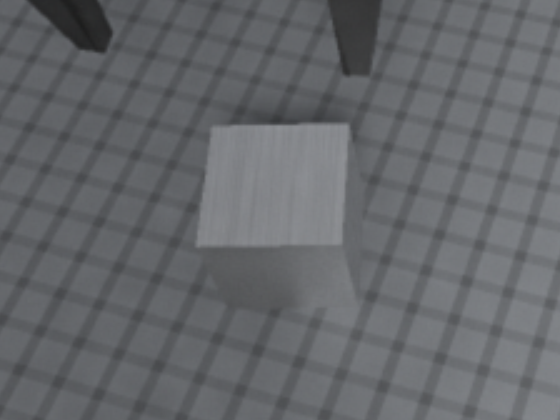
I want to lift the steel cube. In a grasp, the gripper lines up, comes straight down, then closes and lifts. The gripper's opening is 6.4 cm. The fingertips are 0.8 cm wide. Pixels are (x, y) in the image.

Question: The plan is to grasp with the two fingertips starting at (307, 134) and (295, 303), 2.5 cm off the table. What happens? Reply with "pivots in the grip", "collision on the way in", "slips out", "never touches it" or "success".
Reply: success
